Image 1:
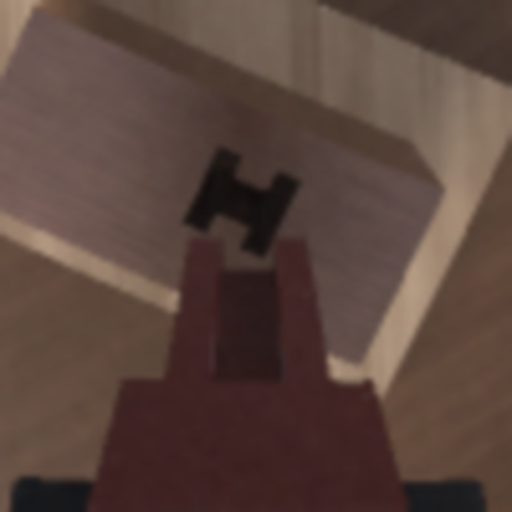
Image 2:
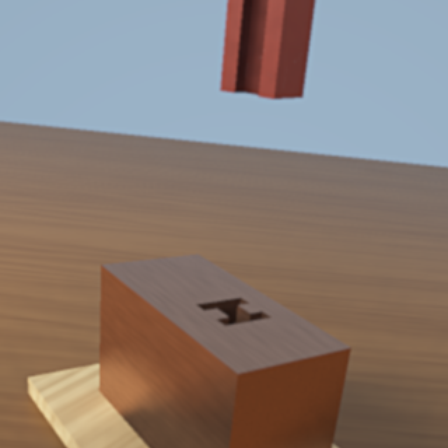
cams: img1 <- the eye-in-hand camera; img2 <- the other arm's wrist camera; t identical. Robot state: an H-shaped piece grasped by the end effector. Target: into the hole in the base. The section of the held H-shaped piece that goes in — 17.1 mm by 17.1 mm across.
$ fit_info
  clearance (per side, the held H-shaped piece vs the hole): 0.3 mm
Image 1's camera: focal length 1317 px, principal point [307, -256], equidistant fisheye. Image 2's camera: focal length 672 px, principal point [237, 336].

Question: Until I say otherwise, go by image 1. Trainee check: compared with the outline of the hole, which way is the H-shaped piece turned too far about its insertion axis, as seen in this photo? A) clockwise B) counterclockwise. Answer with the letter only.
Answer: B
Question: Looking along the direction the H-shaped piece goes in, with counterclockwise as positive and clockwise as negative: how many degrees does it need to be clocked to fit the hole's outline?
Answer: -24°
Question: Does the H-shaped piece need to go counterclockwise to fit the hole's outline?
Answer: No
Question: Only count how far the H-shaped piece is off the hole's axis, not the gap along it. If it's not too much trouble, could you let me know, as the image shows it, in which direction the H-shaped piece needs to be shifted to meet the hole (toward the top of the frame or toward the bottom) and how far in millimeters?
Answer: Toward the bottom of the frame, 1.7 mm
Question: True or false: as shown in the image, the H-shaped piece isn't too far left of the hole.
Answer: True
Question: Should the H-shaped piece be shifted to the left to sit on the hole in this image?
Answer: Yes
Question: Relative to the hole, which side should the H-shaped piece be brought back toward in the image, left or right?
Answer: Left
